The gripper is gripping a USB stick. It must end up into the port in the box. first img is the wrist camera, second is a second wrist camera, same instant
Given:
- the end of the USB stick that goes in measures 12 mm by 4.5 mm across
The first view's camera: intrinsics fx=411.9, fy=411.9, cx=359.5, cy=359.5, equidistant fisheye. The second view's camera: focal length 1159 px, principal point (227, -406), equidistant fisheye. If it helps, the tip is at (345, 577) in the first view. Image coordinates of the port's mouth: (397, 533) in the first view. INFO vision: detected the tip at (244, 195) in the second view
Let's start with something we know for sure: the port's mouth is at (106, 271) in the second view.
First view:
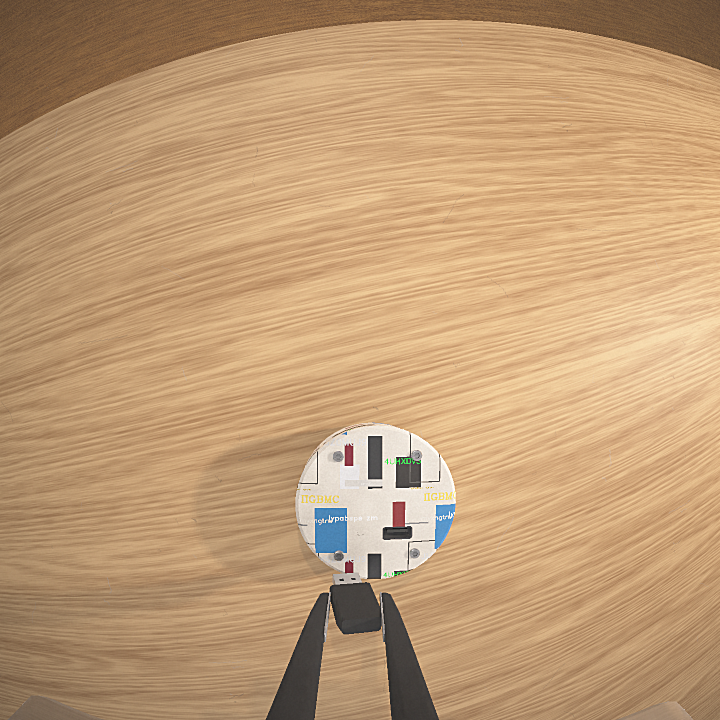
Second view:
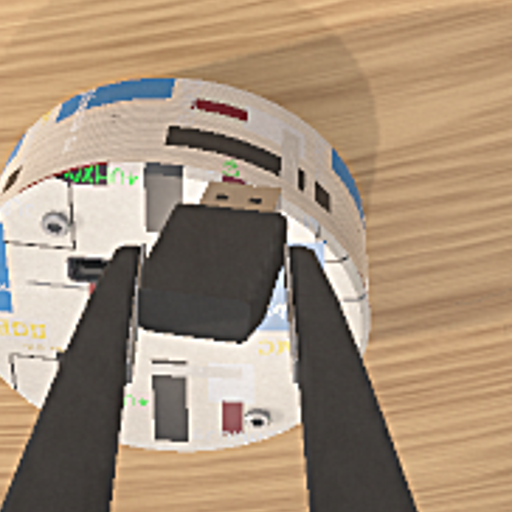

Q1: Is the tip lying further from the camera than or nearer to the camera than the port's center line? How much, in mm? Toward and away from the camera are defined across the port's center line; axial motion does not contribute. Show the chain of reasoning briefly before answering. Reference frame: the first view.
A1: The first view: tip at (345, 577), port at (397, 533)
The second view: tip at (244, 195), port at (106, 271)
Let g be the gap along the axis, d the offset away from the first view's camera, and s the offset to the right in the first view
s ≈ -28.2 mm
In the first view it looks 8.4 mm out along the axis: 0.35 g + 0.92 d + 0.2 s = 8.4
In the second view it looks -17.8 mm out along the axis: 0.65 g - 0.68 d + 0.34 s = -17.8
Solving: g = 2.4 mm, d = 14.4 mm
Answer: 14.4 mm further

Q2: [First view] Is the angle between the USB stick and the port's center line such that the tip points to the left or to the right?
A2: left

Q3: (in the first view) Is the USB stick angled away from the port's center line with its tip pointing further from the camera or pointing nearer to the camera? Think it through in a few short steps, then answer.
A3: If it were straight, the USB stick would be seen about 24° from end-on
It's seen about 33° from end-on
Its tail end leans 33 - 24 = 9° further from the camera, so its tip points nearer to the camera
Answer: nearer
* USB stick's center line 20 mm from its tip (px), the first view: (353, 601)
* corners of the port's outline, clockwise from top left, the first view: (383, 528), (411, 527), (410, 537), (383, 538)
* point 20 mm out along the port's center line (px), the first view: (404, 547)
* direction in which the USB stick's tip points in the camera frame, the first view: [-0.20, -0.03, 0.98]
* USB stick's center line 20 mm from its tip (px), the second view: (219, 254)
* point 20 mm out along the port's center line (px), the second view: (87, 345)
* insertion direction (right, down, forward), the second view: [0.07, -0.10, 0.99]
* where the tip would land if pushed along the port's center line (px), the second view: (245, 187)
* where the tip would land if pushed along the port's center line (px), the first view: (345, 575)

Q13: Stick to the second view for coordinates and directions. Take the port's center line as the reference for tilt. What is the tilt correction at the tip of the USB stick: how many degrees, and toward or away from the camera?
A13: 7° toward the camera

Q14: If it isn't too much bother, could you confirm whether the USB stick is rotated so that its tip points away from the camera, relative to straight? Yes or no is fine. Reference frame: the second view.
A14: Yes
